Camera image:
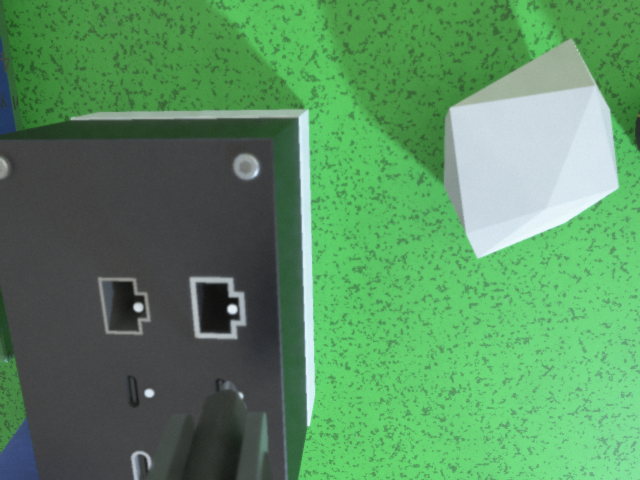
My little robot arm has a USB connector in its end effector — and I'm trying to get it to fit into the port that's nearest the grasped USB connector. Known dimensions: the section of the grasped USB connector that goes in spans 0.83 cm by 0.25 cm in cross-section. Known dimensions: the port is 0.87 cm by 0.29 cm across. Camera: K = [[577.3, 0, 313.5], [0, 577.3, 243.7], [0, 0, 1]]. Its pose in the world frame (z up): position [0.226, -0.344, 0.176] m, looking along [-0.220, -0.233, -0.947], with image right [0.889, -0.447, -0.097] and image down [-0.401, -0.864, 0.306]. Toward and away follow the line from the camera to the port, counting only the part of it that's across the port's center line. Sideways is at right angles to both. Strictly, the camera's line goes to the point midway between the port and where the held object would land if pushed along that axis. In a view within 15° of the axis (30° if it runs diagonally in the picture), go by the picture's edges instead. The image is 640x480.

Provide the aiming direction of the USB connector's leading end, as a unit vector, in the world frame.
[-0.10, 0.05, -0.99]
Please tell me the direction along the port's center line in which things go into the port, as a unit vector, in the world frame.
[0.00, 0.00, -1.00]
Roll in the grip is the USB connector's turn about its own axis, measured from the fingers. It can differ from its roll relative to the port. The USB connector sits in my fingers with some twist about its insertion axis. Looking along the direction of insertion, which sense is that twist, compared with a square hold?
Counterclockwise
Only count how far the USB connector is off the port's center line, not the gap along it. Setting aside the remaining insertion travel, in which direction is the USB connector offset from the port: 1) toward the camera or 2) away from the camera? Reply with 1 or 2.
1
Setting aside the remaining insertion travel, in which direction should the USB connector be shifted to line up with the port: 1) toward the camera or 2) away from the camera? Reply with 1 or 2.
2
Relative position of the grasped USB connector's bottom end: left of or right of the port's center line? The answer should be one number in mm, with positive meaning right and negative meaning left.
3.0
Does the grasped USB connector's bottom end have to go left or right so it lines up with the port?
Left
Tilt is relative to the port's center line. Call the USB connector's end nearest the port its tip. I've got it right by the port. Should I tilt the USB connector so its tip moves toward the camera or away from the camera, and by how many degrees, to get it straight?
Tip toward the camera, 3°
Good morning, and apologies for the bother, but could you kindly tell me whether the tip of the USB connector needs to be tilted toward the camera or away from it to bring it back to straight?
Toward
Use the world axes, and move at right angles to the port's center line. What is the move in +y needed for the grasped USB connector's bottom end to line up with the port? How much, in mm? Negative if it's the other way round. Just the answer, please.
-2.0
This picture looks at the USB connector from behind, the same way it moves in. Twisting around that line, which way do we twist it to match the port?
Clockwise.
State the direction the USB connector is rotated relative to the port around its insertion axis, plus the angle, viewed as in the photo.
counterclockwise, 23°
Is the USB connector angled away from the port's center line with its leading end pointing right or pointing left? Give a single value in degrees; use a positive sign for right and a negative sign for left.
-6
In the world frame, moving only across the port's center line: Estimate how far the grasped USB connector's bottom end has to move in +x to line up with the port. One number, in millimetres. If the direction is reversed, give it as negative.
-7.1
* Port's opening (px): [220, 395]
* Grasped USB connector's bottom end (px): [234, 396]
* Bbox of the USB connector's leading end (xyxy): [222, 380, 246, 412]
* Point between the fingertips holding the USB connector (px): [223, 431]
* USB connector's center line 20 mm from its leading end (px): [222, 458]
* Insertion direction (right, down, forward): [0.10, -0.31, 0.95]
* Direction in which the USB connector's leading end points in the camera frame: [-0.02, -0.31, 0.95]
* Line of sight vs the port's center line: 36°
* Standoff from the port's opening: 8.0 mm
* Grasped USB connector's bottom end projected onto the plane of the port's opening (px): [242, 377]
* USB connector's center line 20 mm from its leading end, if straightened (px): [209, 458]
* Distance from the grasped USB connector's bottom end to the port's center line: 7.4 mm
